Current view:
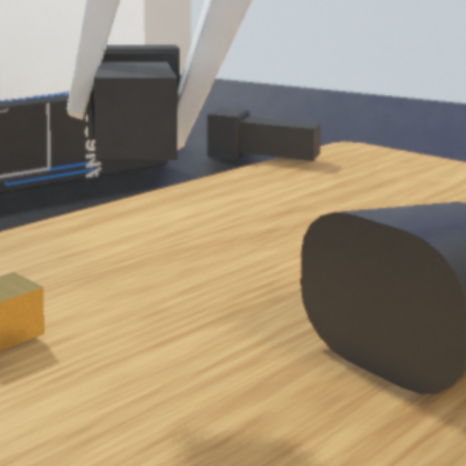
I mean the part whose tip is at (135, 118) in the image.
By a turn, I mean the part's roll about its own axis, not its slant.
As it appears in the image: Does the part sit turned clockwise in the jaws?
No
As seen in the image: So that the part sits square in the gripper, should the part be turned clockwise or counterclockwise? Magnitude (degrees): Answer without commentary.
18 degrees clockwise
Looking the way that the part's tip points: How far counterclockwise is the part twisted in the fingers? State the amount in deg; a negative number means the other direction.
-18
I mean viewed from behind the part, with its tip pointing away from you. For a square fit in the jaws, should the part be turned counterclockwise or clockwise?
Counterclockwise
